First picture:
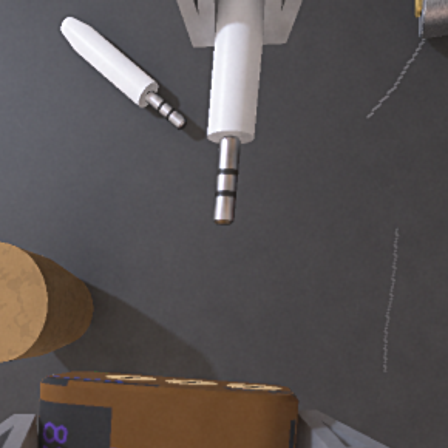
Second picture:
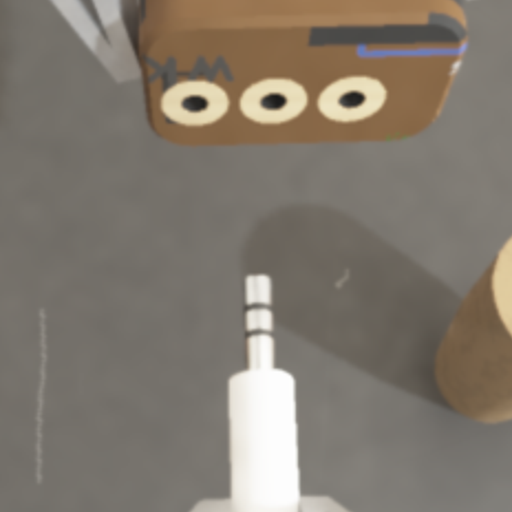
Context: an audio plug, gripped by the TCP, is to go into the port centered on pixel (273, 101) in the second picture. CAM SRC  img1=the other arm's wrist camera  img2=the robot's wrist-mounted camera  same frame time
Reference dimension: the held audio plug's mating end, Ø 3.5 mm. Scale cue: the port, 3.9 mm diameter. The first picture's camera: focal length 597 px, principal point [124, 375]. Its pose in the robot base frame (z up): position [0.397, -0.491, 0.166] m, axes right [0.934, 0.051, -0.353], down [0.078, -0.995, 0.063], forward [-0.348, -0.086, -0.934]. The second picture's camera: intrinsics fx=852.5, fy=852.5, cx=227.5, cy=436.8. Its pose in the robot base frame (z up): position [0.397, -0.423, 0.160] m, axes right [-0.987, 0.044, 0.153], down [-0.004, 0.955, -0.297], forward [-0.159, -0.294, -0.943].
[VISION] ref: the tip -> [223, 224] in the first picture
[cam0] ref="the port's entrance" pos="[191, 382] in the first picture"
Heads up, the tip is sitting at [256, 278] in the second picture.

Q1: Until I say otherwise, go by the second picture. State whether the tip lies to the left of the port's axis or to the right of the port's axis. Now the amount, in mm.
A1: left, 3.6 mm
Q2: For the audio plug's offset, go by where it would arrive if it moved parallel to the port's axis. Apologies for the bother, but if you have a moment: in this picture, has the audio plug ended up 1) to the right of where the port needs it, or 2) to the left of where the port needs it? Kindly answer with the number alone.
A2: 2
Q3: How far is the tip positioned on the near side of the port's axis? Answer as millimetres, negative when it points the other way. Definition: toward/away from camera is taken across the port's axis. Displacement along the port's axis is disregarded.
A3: 1.4
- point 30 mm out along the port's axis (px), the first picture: [202, 206]
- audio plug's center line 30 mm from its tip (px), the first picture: [239, 35]
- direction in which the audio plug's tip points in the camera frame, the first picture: [-0.07, 0.99, 0.10]
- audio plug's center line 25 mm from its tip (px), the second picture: [263, 469]
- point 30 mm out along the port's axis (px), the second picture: [286, 303]
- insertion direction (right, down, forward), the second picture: [-0.04, -0.96, 0.28]
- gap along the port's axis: 26.9 mm
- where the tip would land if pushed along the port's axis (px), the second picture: [246, 97]
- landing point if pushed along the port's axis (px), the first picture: [212, 384]
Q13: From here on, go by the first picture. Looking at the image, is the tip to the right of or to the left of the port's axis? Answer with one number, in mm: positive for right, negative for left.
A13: 3.6
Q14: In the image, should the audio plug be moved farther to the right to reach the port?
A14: No
